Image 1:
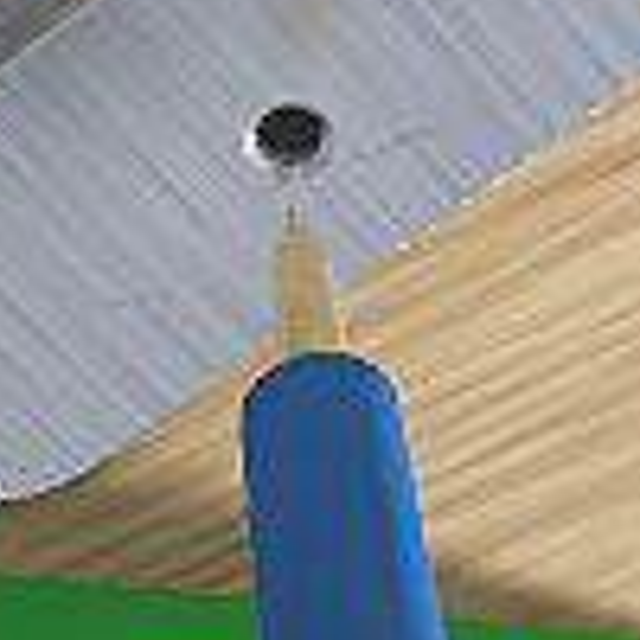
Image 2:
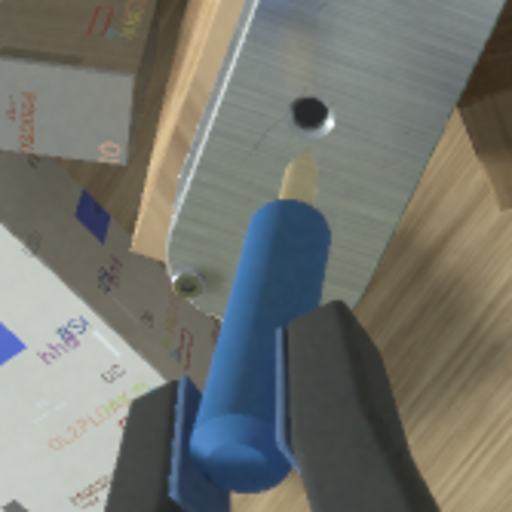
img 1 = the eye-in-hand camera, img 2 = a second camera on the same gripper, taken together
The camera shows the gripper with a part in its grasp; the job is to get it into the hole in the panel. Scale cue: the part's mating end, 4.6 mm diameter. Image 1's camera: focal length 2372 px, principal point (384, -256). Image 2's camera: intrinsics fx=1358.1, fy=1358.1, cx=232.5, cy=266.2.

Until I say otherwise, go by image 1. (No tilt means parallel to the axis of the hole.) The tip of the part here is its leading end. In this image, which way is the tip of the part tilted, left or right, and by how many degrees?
Left, 5 degrees
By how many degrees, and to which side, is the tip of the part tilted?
5° to the left
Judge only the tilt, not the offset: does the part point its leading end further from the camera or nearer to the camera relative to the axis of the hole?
nearer
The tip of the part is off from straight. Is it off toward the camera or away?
toward
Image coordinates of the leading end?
(291, 213)
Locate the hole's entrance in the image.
(288, 142)
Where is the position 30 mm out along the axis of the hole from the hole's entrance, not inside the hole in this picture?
(286, 388)
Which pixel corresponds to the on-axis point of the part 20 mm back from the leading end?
(316, 395)
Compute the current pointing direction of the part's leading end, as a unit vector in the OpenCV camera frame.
[-0.12, -0.41, 0.90]
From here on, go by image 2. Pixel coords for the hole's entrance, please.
(310, 117)
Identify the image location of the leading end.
(308, 149)
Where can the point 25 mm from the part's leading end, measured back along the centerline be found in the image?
(286, 247)
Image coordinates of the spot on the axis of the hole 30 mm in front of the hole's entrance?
(308, 226)
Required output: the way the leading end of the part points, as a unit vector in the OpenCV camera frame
[0.15, -0.55, 0.82]
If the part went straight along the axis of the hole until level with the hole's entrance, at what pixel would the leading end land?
(308, 117)
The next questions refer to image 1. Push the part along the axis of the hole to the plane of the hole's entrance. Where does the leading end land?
(291, 142)
